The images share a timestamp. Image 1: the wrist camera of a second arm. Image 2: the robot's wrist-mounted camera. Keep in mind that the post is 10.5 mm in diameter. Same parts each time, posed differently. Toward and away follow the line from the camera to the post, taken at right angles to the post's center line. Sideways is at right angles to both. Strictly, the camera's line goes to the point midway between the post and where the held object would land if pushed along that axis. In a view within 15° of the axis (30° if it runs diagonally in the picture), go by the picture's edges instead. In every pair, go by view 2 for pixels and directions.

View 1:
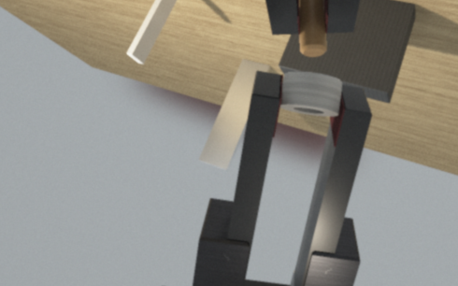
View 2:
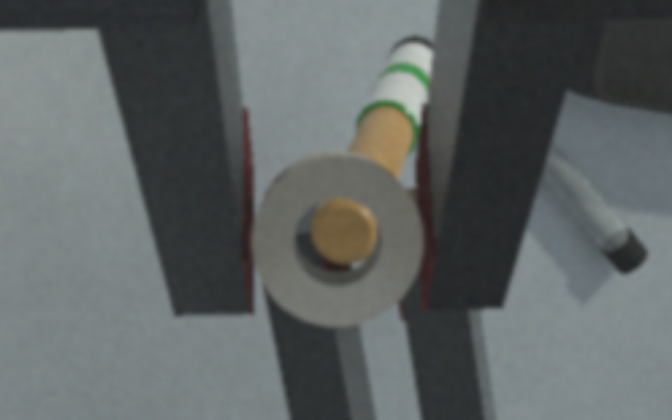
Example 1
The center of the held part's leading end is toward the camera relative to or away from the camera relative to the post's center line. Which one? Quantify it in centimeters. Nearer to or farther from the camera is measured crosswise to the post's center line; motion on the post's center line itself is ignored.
toward, 0.30 cm

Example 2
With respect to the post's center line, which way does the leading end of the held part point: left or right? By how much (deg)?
left, 4°

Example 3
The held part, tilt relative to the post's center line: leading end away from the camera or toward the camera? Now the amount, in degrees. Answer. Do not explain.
away, 13°

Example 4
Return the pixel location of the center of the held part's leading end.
(335, 231)

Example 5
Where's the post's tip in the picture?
(344, 233)

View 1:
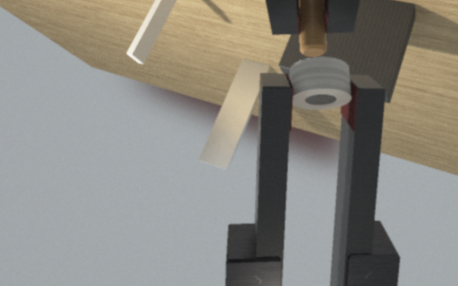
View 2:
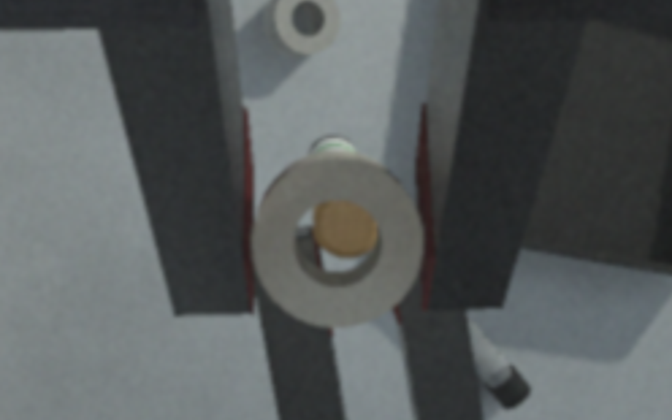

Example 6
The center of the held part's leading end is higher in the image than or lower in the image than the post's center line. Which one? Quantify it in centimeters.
lower, 0.01 cm

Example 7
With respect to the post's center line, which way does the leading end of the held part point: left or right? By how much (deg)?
0°

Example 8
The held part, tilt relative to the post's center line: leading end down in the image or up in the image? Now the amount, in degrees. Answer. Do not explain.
up, 2°

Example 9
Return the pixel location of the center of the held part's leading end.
(335, 230)

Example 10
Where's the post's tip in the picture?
(348, 224)
